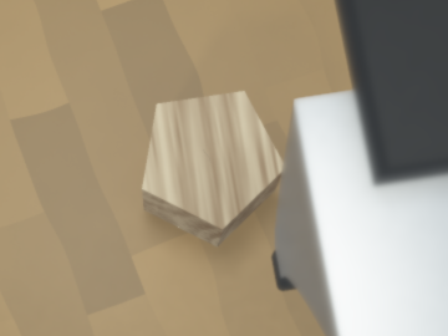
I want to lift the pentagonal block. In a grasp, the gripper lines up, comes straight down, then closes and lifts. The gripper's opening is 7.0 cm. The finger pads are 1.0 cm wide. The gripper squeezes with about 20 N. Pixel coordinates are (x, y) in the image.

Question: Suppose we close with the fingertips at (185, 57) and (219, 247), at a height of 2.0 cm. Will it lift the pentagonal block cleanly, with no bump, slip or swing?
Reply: Yes
